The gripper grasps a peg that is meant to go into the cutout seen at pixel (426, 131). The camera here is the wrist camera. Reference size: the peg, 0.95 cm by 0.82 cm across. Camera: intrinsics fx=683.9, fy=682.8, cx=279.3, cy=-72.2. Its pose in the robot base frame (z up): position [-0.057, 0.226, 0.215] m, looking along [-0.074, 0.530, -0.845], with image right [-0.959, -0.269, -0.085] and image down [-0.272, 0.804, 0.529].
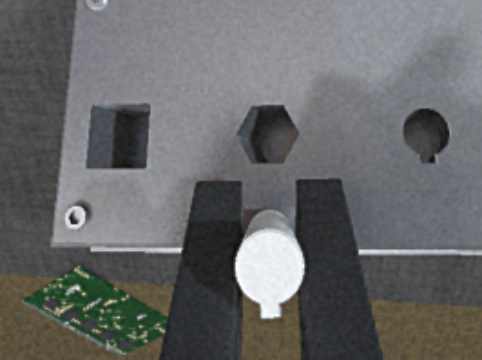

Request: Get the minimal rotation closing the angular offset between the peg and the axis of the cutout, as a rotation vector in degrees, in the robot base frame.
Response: [-1, 5, 7]
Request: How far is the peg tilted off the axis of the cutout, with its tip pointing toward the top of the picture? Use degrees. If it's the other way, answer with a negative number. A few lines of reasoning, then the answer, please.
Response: Tip at (269, 233)
50 mm back along its center line: (269, 266)
If it were straight, that would be at (203, 258)
The difference has a component of 7.0 px toward the bottom of the picture
At about 9.21 px/mm, that's 7.0 / 9.21 = 0.8 mm
Its back end leans asin(0.8 / 50) = 1° that way, so its tip points toward the top of the picture
Answer: +1
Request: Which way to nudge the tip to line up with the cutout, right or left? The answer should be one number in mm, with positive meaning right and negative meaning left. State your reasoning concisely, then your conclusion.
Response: Tip at (269, 233), cutout at (426, 131)
Gap along the axis ≈ 1.9 mm
Pushed straight in, it lands at (271, 232)
Its miss has a component of 158.5 px left
Scale that way ≈ 5.21 px/mm
Offset = 158.5 / 5.21 = 30.4 mm
Answer: +30.4
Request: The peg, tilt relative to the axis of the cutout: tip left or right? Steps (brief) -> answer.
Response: Tip at (269, 233)
50 mm back along its center line: (269, 266)
If it were straight, that would be at (203, 258)
The difference has a component of 65.0 px right
At about 8.17 px/mm, that's 65.0 / 8.17 = 8.0 mm
Its back end leans asin(8.0 / 50) = 9° that way, so its tip points left
Answer: left
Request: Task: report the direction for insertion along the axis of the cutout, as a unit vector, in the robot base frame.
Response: [-0.30, 0.73, -0.61]
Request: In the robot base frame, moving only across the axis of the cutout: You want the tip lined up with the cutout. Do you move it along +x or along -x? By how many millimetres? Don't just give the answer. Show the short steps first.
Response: Move right ≈ 30.4 mm, along [-0.93, -0.38, 0.00]
Move toward the bottom of the picture ≈ -18.2 mm, along [-0.23, 0.56, 0.79]
x: 30.4 × -0.93 + -18.2 × -0.23 = -24.1 mm
Answer: -x, 24.1 mm
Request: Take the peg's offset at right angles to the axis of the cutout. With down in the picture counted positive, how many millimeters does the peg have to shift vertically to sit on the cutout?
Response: -18.2 mm
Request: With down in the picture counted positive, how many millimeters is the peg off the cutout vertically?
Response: 18.2 mm
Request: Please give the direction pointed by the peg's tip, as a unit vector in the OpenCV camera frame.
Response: [-0.02, 0.34, 0.94]
